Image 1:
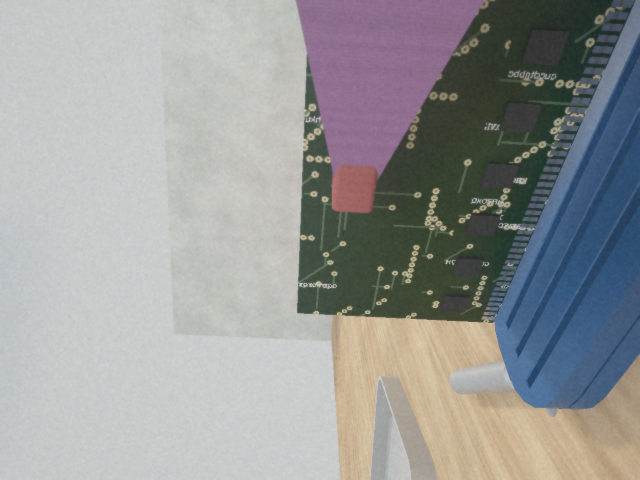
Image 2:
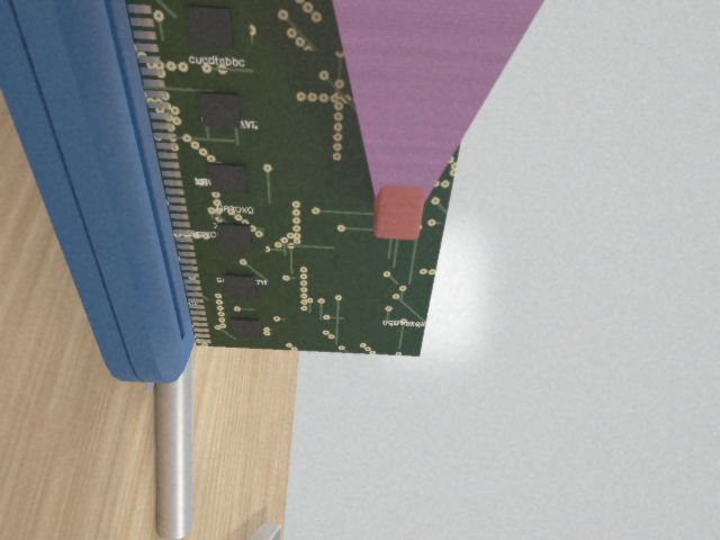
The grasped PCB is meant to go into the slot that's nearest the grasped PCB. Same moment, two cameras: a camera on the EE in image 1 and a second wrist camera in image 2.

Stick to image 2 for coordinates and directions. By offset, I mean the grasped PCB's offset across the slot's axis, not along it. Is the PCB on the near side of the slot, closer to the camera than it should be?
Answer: Yes
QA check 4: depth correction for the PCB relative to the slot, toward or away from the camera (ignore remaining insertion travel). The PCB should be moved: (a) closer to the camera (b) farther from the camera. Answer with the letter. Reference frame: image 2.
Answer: b
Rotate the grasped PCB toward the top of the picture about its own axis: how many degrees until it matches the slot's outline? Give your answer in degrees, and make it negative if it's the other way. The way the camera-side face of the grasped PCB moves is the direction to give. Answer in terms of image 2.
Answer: 0.0
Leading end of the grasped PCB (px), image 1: [554, 179]
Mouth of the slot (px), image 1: [573, 183]
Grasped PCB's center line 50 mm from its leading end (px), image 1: [334, 167]
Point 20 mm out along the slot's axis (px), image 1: [485, 179]
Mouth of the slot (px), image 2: [146, 170]
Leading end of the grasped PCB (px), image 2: [162, 176]
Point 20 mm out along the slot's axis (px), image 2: [247, 175]
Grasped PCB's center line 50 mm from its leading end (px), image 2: [414, 190]
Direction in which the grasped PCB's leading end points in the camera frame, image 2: [-1.00, -0.05, -0.02]
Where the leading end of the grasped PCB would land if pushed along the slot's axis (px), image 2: [143, 175]
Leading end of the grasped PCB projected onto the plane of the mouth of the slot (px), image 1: [570, 180]
